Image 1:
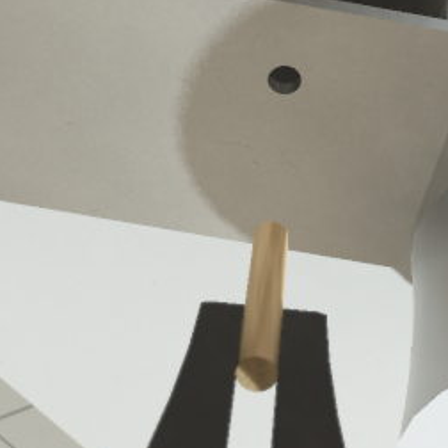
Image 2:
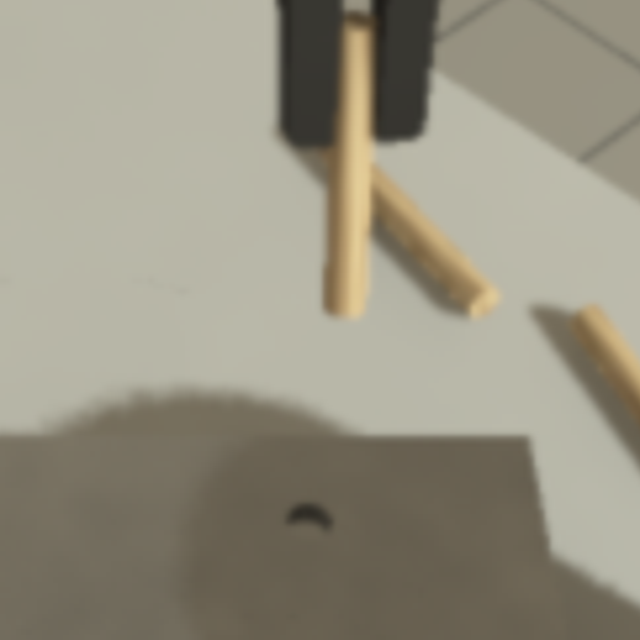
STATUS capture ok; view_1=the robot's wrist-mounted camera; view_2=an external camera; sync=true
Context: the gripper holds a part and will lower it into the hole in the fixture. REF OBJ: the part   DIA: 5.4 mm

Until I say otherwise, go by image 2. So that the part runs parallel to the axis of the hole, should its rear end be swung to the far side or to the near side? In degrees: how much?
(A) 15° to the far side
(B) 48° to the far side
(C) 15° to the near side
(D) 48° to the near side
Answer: C
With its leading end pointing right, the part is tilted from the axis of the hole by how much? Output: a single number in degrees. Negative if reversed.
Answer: 6
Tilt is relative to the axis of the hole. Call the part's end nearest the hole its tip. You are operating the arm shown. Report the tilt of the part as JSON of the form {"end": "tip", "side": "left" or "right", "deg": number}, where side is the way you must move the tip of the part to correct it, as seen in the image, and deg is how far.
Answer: {"end": "tip", "side": "left", "deg": 6}
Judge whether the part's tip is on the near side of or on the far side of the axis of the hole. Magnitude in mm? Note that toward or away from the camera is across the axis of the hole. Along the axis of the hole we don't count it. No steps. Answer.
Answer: 0.7 mm to the near side
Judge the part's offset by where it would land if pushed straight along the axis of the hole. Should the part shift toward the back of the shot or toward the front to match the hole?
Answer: Toward the back
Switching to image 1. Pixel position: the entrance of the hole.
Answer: (284, 80)
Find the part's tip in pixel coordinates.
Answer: (271, 237)
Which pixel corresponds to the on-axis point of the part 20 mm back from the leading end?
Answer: (264, 299)
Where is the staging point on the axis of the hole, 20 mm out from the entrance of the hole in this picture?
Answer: (278, 151)
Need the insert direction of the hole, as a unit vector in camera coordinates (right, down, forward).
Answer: [0.10, -0.77, 0.63]
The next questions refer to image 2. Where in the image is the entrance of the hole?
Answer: (309, 521)
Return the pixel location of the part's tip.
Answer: (344, 307)
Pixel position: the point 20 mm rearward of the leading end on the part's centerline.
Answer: (349, 165)
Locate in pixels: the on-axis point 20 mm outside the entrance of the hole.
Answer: (325, 415)
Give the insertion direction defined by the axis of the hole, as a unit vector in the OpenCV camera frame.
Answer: [-0.10, 0.82, 0.57]
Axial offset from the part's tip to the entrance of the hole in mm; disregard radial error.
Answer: 40.4 mm
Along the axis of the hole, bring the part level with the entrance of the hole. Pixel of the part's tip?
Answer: (310, 525)
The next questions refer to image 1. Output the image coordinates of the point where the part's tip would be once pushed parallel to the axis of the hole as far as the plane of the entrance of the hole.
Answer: (284, 83)
